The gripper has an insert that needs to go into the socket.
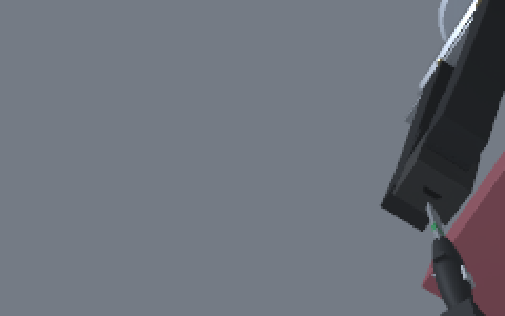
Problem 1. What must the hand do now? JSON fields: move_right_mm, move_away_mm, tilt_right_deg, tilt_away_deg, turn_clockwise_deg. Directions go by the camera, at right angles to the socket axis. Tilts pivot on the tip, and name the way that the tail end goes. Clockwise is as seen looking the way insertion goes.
{"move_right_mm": -0.7, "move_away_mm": 4.1, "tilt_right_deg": -23, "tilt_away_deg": -2, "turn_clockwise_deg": -29}
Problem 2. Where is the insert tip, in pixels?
(430, 205)
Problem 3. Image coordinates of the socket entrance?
(431, 193)
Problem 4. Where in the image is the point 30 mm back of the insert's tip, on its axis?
(453, 282)
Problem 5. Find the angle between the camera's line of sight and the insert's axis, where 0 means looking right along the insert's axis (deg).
41°
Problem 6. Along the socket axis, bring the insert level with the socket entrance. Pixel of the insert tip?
(437, 183)
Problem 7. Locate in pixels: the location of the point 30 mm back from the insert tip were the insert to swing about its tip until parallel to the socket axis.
(408, 269)
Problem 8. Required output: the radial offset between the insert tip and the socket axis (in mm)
4.1 mm
